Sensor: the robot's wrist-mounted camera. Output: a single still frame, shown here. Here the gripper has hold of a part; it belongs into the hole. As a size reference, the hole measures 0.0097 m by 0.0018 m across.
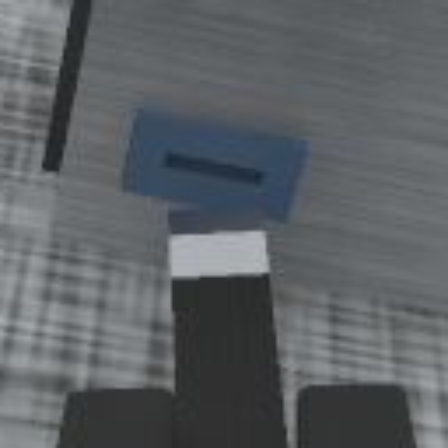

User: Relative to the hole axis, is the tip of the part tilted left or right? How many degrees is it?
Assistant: left, 5°
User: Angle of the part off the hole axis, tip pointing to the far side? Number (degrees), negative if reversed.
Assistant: -1
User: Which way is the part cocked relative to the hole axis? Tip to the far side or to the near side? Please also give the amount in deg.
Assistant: near side, 1°
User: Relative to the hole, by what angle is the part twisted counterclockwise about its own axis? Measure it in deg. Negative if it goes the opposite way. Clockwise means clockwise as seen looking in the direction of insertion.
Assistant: 14
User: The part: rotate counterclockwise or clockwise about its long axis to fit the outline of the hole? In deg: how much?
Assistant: clockwise, 14°
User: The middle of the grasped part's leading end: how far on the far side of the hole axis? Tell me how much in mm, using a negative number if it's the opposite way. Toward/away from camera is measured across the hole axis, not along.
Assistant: 2.2
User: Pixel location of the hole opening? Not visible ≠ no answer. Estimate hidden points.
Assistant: [213, 171]
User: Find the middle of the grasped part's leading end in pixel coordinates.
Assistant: [215, 211]
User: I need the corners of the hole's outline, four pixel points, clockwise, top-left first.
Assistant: [166, 154], [263, 173], [259, 187], [163, 168]
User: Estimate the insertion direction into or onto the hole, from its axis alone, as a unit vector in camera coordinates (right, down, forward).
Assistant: [0.01, -0.59, 0.81]
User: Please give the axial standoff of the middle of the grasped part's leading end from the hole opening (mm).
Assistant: 3.8 mm
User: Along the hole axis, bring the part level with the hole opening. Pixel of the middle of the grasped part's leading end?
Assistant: [216, 189]
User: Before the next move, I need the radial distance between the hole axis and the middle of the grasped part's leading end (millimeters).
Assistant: 2.2 mm
